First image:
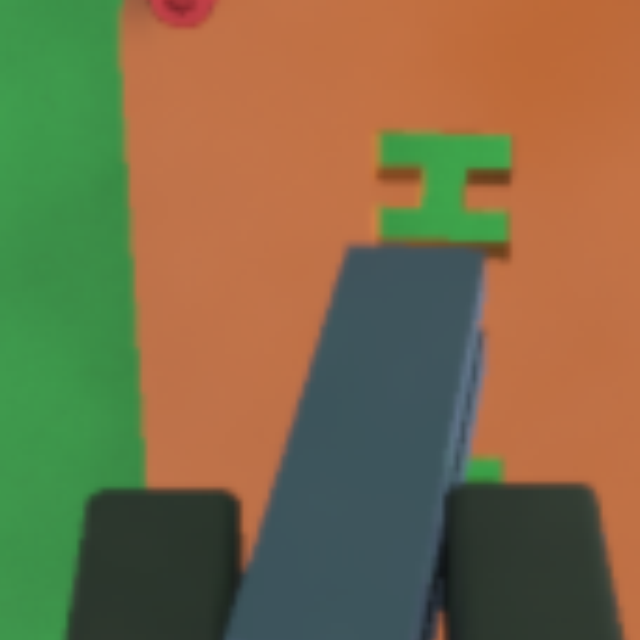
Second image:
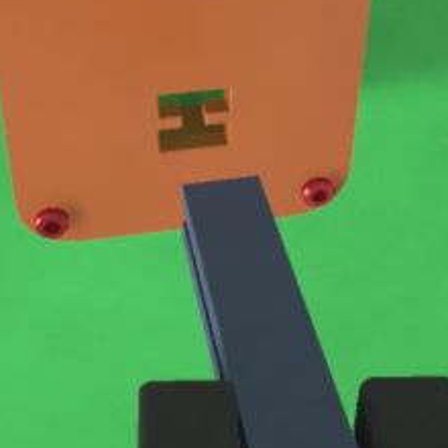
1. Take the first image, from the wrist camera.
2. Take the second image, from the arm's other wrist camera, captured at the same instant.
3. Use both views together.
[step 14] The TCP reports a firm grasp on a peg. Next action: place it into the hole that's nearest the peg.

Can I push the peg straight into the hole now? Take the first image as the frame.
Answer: Yes. It's lined up and straight, so slide it straight in.
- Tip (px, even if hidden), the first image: (417, 304)
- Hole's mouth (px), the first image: (441, 197)
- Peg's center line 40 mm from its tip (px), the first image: (348, 590)
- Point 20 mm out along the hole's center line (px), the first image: (416, 305)
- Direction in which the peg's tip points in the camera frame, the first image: [0.14, -0.50, 0.86]
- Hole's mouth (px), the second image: (194, 121)
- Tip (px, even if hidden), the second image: (219, 205)
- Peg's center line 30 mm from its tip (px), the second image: (274, 392)
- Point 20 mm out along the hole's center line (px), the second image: (219, 210)
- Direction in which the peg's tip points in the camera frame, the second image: [-0.14, -0.52, 0.84]
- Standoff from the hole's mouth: 19 mm
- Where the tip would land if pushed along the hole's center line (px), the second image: (194, 119)
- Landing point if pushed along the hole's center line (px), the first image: (441, 200)
